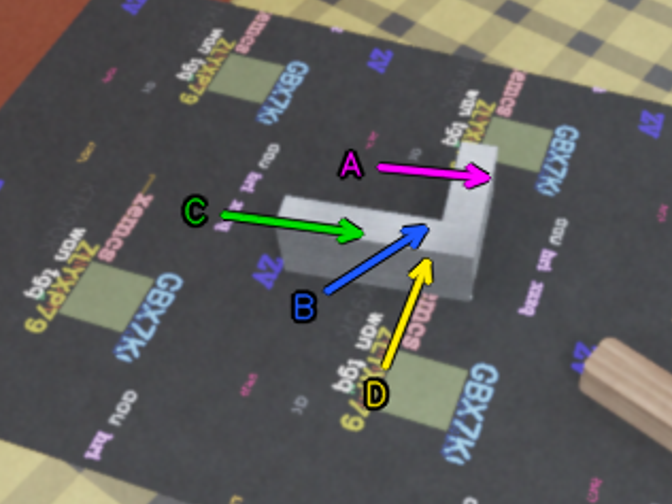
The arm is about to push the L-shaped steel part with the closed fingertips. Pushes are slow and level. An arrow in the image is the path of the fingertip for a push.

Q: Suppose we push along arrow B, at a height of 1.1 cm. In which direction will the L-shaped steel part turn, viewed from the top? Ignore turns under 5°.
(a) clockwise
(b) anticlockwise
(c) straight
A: a
